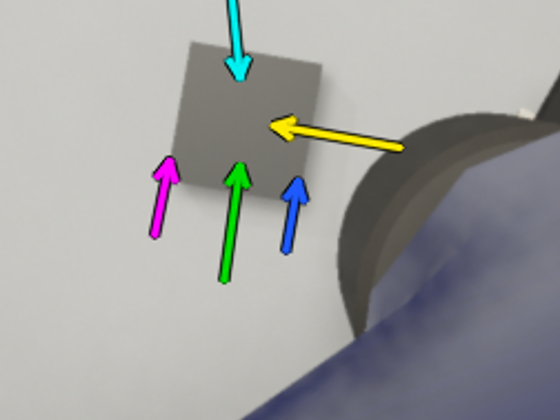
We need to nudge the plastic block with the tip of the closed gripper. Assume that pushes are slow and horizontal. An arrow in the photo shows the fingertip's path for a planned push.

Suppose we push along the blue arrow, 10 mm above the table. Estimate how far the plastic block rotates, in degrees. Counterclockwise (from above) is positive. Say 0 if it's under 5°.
25
